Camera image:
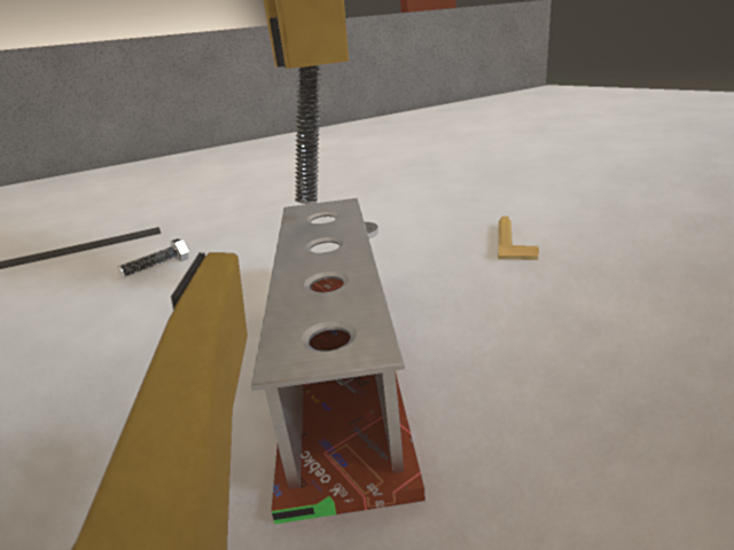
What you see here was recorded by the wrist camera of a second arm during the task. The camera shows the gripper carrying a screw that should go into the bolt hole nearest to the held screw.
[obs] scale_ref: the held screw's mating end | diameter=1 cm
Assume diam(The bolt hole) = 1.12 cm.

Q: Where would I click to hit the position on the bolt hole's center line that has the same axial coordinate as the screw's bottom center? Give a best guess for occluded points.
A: [320, 199]
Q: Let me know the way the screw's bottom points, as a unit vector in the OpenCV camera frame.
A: [-0.07, 0.91, 0.40]
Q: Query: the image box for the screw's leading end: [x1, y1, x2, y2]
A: [294, 198, 317, 204]
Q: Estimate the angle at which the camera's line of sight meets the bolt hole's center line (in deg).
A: 71
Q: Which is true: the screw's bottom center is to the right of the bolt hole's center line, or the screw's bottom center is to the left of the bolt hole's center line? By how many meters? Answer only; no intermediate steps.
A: 0.0060 m left
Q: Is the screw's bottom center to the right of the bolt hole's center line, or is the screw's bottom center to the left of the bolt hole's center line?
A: Left
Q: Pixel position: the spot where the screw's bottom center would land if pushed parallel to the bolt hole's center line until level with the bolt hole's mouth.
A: [309, 219]
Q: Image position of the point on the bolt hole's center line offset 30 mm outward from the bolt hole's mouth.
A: [312, 147]
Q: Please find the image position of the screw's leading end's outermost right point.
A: [317, 201]
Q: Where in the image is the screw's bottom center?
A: [306, 201]
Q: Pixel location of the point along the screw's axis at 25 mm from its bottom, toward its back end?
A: [307, 140]
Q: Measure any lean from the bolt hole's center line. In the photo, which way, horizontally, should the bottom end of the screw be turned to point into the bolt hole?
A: Right
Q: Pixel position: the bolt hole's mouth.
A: [323, 217]
